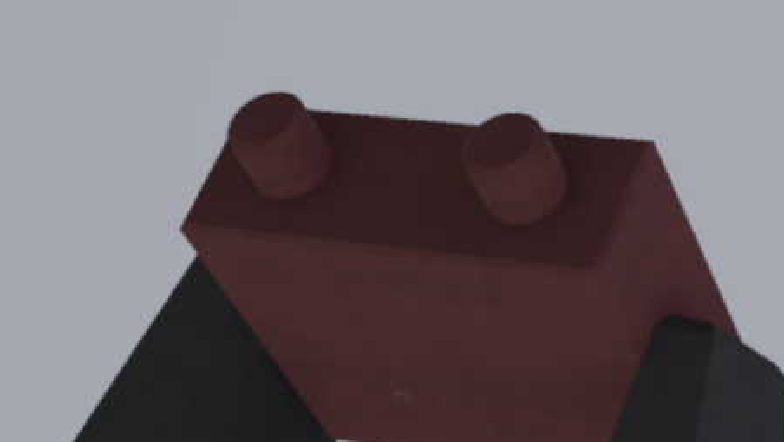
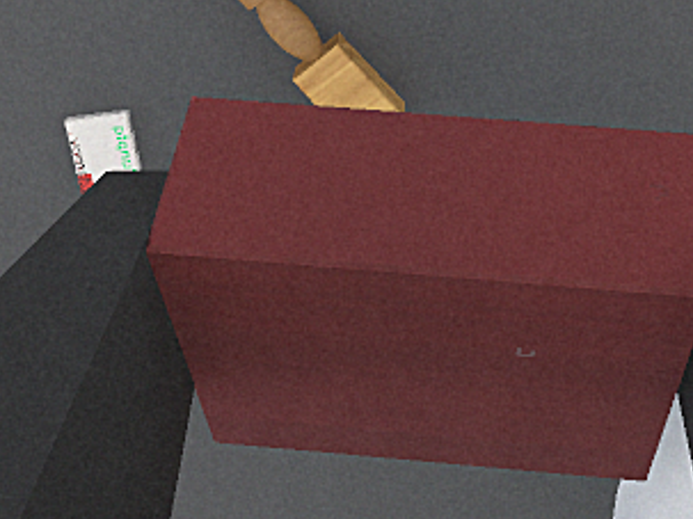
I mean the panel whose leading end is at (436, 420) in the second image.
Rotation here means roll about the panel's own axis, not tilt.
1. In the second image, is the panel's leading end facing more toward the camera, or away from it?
Away
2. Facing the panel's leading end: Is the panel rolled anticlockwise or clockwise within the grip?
Anticlockwise
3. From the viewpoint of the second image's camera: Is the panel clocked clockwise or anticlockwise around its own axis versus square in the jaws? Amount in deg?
Clockwise, 6°
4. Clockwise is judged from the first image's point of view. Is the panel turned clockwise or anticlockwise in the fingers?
Anticlockwise
